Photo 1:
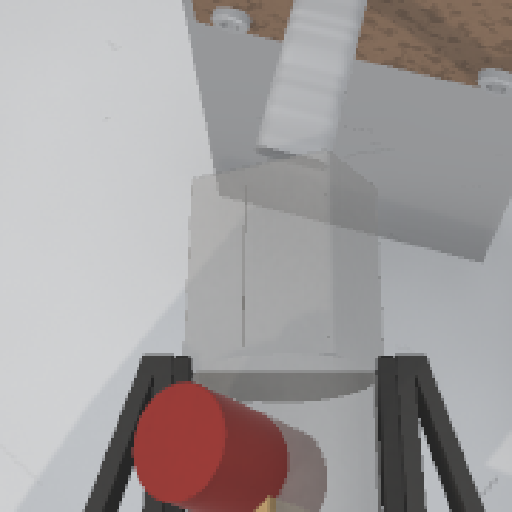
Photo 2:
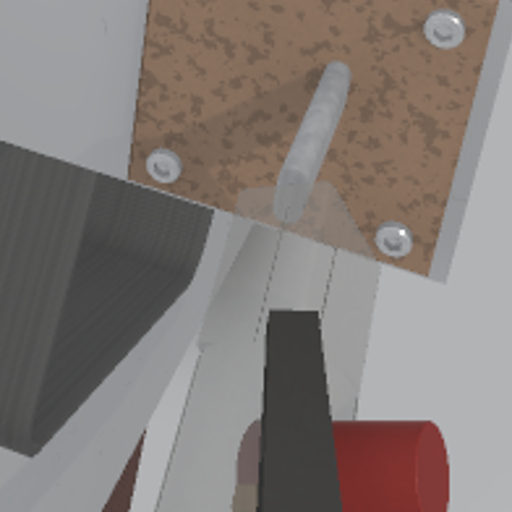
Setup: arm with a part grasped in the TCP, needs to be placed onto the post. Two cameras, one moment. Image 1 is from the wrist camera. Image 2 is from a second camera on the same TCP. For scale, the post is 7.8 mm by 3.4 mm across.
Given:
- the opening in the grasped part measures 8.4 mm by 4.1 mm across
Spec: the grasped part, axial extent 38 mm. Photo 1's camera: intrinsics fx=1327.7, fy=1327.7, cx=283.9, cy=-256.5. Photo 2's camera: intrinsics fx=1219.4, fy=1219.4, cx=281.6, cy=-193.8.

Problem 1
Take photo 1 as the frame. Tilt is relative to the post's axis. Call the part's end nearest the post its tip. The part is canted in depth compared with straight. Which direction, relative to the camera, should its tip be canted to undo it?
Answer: Toward the camera

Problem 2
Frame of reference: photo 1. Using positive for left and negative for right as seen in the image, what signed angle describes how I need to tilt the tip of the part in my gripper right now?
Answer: -13.6°

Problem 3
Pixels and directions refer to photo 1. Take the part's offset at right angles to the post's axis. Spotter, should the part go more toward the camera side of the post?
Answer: No

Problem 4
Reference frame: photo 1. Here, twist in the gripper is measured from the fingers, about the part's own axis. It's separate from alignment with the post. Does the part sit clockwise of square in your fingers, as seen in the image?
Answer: No

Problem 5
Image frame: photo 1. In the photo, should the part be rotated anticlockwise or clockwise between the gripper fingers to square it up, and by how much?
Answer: It should be rotated 28.4° clockwise between the fingers.

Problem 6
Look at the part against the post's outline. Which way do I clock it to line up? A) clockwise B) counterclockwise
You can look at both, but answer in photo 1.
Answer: A

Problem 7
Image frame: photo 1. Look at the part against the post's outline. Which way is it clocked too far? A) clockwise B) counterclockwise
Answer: B

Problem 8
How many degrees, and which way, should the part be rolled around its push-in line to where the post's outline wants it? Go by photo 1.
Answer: 28.3° clockwise.
